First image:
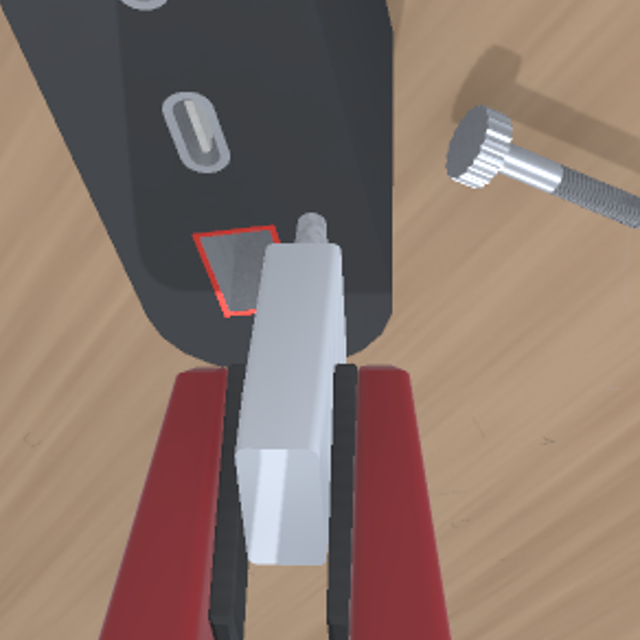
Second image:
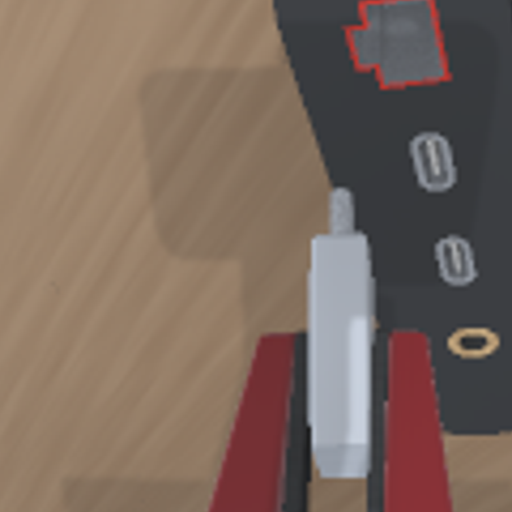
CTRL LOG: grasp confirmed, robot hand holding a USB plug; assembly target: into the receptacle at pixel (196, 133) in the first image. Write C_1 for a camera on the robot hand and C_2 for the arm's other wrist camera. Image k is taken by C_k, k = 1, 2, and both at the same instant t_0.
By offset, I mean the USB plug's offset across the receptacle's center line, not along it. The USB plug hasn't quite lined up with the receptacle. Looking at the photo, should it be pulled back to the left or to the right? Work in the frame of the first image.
It should be pulled back to the left.

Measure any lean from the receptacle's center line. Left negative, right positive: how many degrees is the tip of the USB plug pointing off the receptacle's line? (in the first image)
3°

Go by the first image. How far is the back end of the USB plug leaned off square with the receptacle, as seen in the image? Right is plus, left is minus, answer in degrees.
-3°

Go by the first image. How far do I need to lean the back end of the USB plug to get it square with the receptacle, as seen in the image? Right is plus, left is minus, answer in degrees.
3°

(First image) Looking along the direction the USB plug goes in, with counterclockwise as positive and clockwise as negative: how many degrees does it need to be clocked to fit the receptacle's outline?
8°

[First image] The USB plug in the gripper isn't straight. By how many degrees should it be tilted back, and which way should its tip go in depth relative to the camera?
12°, tip toward the camera

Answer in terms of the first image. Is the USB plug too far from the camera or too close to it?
Too far from the camera, by 3 mm.

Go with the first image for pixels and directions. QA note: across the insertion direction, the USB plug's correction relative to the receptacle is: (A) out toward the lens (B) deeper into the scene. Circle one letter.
A
